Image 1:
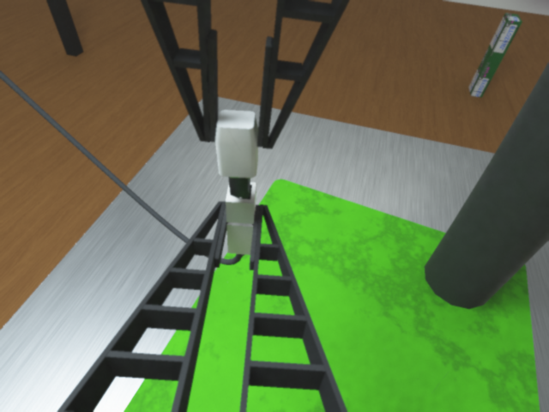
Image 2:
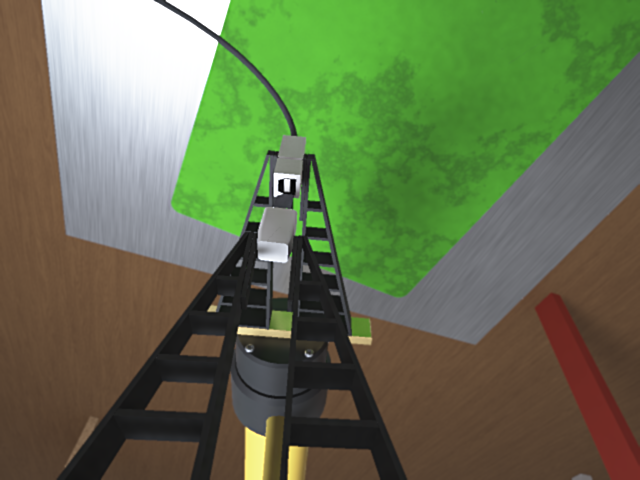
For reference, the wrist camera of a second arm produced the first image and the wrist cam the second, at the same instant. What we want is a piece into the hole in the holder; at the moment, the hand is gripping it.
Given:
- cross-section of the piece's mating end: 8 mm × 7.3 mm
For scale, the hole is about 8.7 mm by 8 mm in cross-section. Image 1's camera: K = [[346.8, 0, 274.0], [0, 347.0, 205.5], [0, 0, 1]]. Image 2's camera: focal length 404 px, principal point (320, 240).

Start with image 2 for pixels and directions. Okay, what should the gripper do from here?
Tilt the piece's tail end 2° right, pivoting on its tip. Move the piece 4.6 mm closer to the camera. Then guide it straight in.

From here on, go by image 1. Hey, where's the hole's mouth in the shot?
(241, 191)

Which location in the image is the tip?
(240, 190)

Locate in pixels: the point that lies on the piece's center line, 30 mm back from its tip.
(236, 125)

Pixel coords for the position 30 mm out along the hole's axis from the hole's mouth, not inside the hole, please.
(242, 128)

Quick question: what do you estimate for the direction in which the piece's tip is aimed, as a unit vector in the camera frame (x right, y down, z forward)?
[-0.04, 0.67, 0.74]

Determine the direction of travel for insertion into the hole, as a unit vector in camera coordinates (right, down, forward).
[-0.07, 0.68, 0.73]

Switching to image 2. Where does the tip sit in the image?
(285, 201)

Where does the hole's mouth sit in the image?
(286, 186)

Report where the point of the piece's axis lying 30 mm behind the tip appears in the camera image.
(273, 247)

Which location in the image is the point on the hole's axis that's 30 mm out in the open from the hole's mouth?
(278, 230)

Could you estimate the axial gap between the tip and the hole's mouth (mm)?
4.6 mm

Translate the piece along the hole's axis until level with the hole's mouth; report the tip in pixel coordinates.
(286, 195)

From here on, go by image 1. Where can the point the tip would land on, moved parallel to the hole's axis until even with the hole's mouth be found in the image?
(240, 199)

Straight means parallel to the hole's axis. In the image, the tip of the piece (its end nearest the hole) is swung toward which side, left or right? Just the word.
right
